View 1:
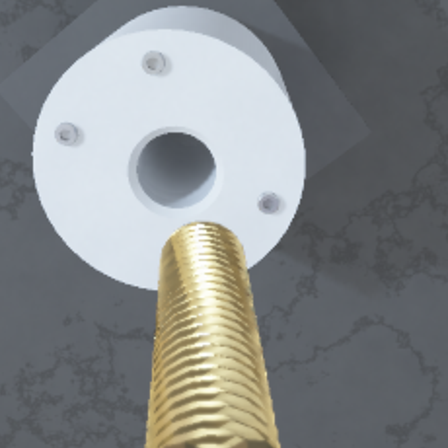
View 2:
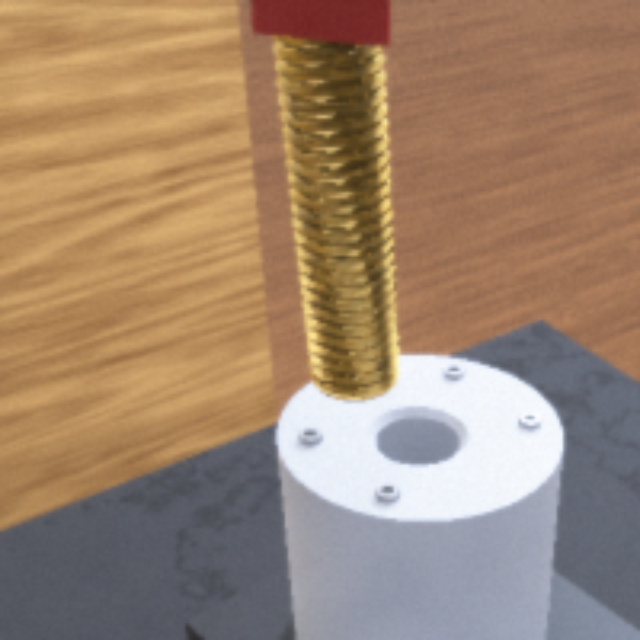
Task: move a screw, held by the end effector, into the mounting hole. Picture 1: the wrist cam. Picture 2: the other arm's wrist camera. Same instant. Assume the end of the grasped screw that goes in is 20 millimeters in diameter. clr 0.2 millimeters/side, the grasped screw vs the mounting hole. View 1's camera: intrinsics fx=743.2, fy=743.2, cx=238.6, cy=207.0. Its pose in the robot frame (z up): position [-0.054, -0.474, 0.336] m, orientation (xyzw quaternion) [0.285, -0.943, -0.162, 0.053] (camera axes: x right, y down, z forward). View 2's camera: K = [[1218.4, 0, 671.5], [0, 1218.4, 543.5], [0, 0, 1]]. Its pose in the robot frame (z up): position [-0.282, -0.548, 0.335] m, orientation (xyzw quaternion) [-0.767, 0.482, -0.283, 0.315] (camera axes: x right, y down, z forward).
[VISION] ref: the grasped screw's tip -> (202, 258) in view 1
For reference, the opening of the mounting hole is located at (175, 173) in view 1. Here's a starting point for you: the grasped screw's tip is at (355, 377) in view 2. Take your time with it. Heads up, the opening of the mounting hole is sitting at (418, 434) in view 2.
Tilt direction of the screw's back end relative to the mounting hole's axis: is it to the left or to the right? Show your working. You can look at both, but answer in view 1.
Tip at (202, 258)
50 mm back along its center line: (209, 384)
If it were straight, that would be at (191, 377)
The difference has a component of 18.5 px to the right
At about 5.94 px/mm, that's 18.5 / 5.94 = 3.1 mm
Its back end leans asin(3.1 / 50) = 4° that way, so its tip points to the left
=> right

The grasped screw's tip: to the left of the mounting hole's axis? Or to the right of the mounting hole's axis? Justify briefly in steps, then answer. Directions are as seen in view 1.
Tip at (202, 258), mounting hole at (175, 173)
Gap along the axis ≈ 21.5 mm
Pushed straight in, it lands at (206, 225)
Its miss has a component of 38.0 px to the right
Scale that way ≈ 3.93 px/mm
Offset = 38.0 / 3.93 = 9.7 mm
=> right

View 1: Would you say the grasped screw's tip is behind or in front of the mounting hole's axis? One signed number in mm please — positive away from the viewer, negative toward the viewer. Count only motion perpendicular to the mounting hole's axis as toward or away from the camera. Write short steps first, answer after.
View 1: tip at (202, 258), mounting hole at (175, 173)
View 2: tip at (355, 377), mounting hole at (418, 434)
Let g be the gap along the axis, d the offset away from view 1's camera, and s the offset to the right in view 1
s ≈ 9.7 mm
In view 1 it looks 17.6 mm out along the axis: 0.3 g + 0.95 d - 0.08 s = 17.6
In view 2 it looks 12.8 mm out along the axis: 0.81 g + 0.08 d - 0.58 s = 12.8
Solving: g = 21.5 mm, d = 12.6 mm
=> 12.6
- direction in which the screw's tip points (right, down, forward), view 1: [-0.07, -0.36, 0.93]
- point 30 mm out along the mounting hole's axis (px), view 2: (417, 327)
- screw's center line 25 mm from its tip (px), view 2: (348, 281)
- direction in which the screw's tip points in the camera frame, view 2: [-0.11, 0.71, 0.69]
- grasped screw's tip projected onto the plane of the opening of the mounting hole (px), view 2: (359, 453)

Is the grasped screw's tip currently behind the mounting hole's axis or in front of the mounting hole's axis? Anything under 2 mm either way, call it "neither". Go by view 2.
in front
